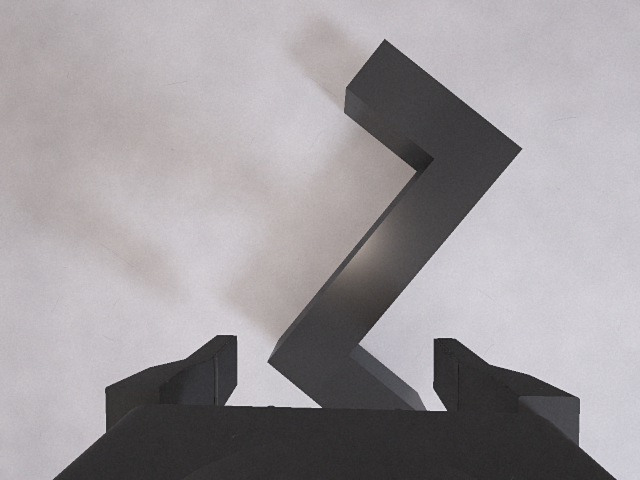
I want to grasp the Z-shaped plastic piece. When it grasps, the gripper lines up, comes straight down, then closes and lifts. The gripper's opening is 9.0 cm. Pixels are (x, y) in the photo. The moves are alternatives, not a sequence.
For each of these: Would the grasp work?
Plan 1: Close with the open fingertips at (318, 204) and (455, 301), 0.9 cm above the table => Yes.
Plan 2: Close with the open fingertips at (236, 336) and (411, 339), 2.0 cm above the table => Yes.
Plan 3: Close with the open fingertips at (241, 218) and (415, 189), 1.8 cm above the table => No.
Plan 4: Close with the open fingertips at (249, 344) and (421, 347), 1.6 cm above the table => Yes.
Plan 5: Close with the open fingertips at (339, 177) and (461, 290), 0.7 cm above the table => Yes.
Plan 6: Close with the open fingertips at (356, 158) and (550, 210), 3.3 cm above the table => No.
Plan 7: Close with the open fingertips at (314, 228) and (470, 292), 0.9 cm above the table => Yes.
